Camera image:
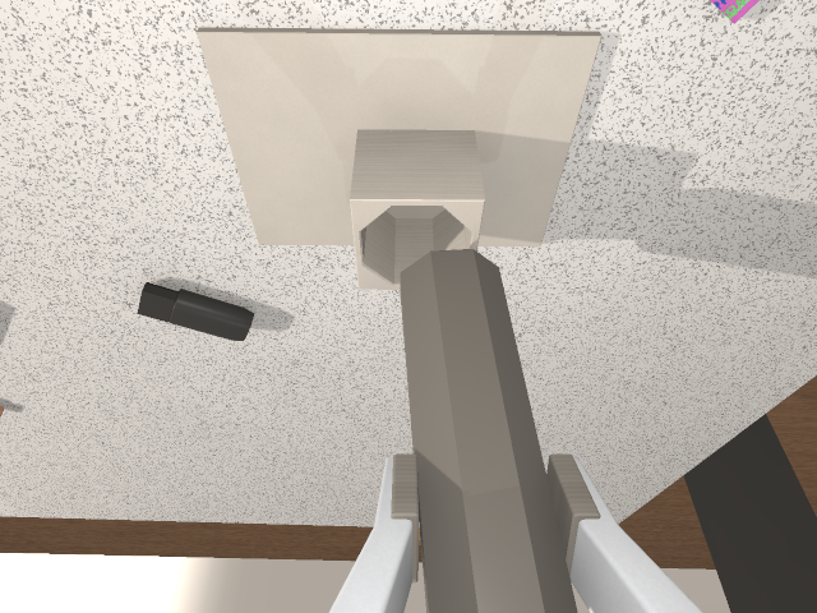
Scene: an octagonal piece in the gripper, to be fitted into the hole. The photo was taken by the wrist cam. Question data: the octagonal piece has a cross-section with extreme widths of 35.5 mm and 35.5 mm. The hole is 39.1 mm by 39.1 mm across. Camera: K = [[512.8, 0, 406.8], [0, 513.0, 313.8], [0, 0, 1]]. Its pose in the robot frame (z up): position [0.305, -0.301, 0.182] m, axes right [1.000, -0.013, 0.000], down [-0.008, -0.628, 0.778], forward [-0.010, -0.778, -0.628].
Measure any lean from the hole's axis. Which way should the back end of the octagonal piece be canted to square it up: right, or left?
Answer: It should be canted left.

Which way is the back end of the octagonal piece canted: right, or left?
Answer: It's canted right.

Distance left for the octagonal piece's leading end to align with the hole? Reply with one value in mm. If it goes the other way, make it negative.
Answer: 11

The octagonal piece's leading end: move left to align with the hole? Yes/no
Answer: yes

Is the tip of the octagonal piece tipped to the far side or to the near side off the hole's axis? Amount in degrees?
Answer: 4 degrees to the near side

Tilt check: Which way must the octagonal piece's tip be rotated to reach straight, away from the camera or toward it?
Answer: The tip must be rotated 4° away from the camera.

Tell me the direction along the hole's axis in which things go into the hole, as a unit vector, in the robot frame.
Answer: [0.00, 0.00, -1.00]

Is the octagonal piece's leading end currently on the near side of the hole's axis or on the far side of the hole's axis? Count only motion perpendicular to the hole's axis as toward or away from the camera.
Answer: far side

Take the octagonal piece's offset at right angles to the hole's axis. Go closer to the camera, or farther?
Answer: Closer.

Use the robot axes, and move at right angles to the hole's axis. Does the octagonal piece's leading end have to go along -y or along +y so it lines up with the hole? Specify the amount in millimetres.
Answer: 9 mm +y
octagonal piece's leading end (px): (447,280)
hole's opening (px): (416,249)
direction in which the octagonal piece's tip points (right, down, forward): [-0.07, -0.82, 0.57]
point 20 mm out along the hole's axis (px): (416,290)
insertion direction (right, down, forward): [0.00, -0.78, 0.63]
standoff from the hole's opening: 7 mm
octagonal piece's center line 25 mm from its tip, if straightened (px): (451,334)
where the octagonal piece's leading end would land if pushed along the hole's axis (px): (447,267)
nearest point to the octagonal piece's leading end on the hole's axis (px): (416,262)
